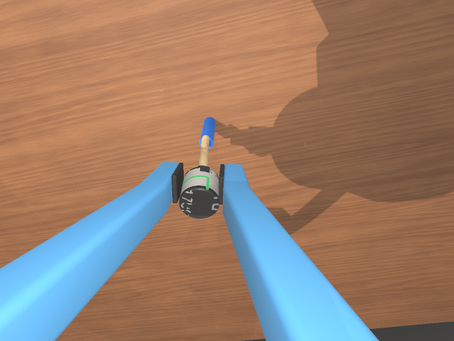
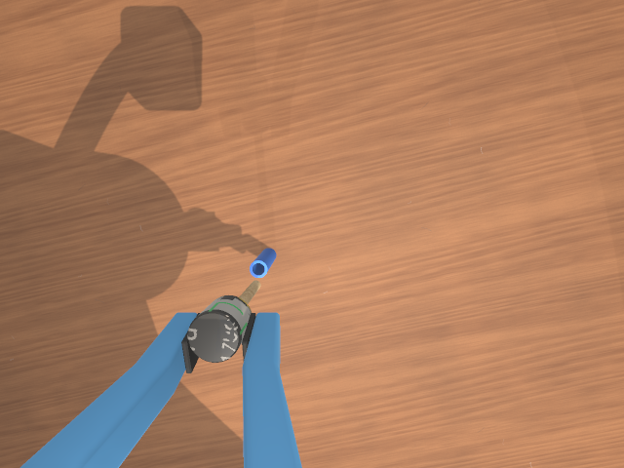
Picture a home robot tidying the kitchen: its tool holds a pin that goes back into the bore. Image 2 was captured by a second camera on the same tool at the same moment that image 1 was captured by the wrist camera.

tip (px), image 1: (205, 138)
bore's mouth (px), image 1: (206, 142)
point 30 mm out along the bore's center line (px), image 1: (202, 166)
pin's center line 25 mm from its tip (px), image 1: (203, 159)
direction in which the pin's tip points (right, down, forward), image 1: [-0.03, -0.55, 0.83]
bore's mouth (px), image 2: (258, 269)
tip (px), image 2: (256, 285)
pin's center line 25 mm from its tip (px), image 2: (243, 300)
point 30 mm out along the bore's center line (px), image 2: (246, 286)
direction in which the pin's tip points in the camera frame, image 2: [0.05, -0.11, 0.99]
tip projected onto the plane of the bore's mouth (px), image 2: (258, 281)
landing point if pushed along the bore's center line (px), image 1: (206, 134)
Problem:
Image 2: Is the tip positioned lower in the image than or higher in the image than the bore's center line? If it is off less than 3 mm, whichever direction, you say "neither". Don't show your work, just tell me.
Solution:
lower
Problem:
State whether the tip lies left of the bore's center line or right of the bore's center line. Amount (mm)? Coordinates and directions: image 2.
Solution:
0.2 mm left
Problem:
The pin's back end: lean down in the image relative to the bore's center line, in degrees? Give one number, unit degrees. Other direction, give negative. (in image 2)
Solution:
-1
